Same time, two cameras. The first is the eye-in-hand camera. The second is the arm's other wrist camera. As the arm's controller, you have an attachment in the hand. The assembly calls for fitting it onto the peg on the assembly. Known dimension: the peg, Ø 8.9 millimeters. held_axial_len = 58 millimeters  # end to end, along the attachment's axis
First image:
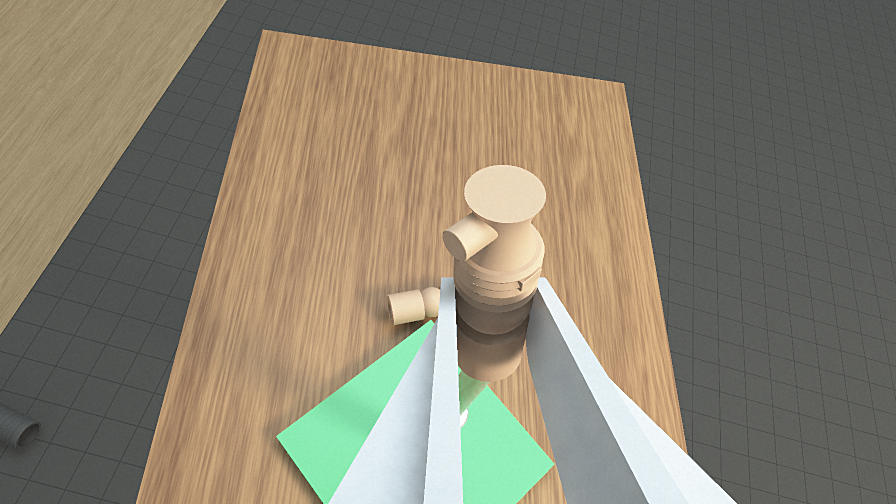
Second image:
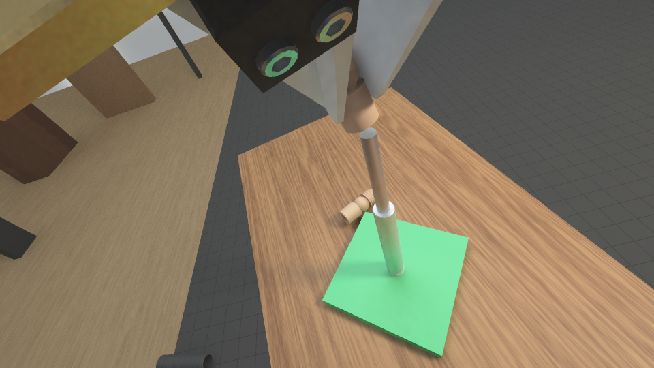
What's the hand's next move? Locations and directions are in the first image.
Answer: Tilt the attachment's tail end 9° right and 11° toward the bottom of the picture, pivoting on its bottom. Shift the attachment 2.2 mm right and 0.6 mm toward the top of the picture. Then guide it straight on.
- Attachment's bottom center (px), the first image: (487, 350)
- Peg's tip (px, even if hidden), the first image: (488, 358)
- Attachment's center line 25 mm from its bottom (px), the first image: (493, 296)
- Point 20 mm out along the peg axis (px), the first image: (506, 334)
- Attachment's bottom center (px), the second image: (361, 122)
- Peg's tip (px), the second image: (367, 133)
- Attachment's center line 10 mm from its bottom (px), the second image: (353, 104)
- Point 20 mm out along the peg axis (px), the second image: (360, 99)
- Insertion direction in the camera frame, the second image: [0.27, 0.66, 0.70]
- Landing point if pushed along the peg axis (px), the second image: (364, 135)
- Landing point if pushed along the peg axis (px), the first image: (480, 360)
